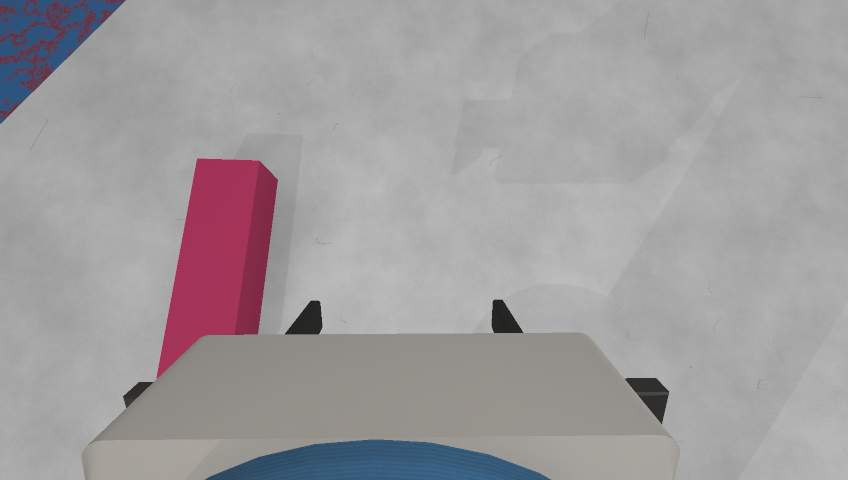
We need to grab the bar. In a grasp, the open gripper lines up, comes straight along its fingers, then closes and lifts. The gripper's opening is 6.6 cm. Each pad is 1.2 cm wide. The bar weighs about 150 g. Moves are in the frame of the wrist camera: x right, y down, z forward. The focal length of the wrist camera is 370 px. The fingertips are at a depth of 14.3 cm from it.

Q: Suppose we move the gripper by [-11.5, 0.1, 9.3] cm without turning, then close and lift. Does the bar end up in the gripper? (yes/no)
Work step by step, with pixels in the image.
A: Open fingertips: [180, 286] and [285, 286]
Their height above the table: 1.0 cm
Way in: clear.
The fingers overlap it by 2.8 cm from their tips.
Width at the pads: 3.8 cm
Once gripped, the pads press on it head-on.
Weight: about 150 g
Center of mass: [225, 266]
The pads can hold that.
Answer: yes

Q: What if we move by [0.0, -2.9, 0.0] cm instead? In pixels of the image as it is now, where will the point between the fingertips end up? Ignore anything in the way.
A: [406, 238]

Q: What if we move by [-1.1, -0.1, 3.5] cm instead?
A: [387, 297]

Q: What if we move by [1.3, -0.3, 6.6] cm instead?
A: [435, 286]
